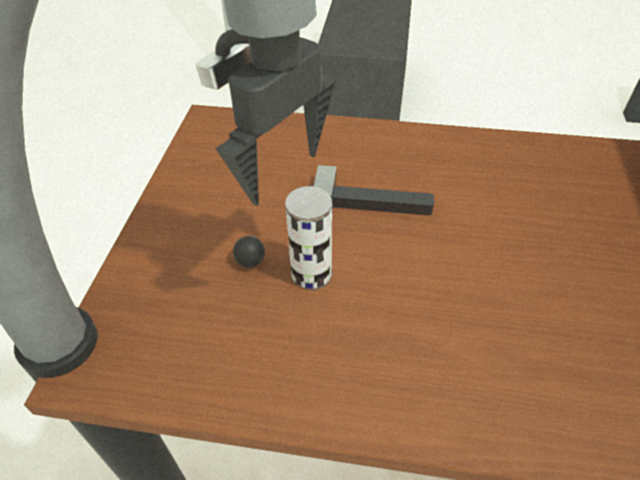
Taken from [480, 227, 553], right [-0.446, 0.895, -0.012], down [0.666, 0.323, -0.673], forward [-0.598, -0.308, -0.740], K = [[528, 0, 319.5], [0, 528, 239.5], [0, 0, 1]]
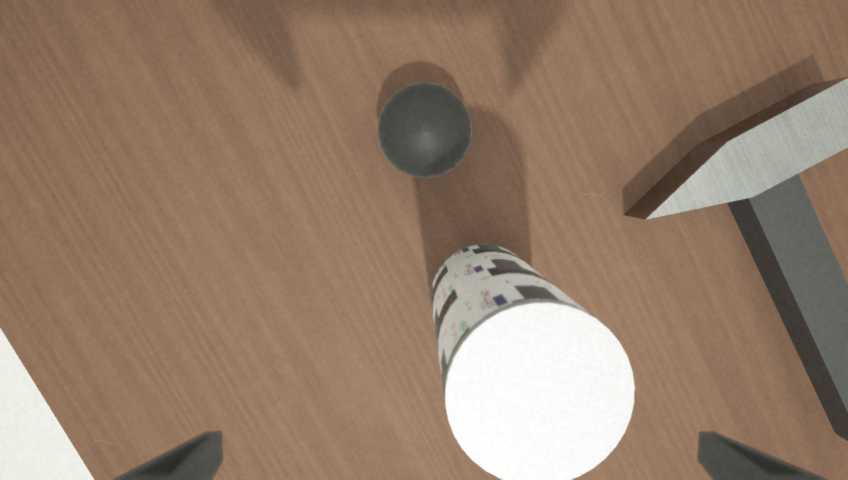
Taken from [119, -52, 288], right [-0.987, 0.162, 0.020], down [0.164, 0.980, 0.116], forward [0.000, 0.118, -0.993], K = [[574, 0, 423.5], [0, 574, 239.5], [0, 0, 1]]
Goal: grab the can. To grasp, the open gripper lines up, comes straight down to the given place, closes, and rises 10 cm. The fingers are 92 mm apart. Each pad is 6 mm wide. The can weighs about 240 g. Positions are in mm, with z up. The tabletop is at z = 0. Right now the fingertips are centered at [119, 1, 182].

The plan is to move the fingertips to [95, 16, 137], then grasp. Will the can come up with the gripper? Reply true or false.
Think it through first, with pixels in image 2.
Open fingertips: [373, 405] and [706, 406]
Their height above the table: 137 mm
Way in: clear.
Between the pads: nothing. They close 3 mm short of it.
Answer: false

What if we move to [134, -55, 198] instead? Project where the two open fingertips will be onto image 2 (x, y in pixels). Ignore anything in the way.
[10, 168] and [611, 174]

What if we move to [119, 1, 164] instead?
[250, 406] and [657, 406]
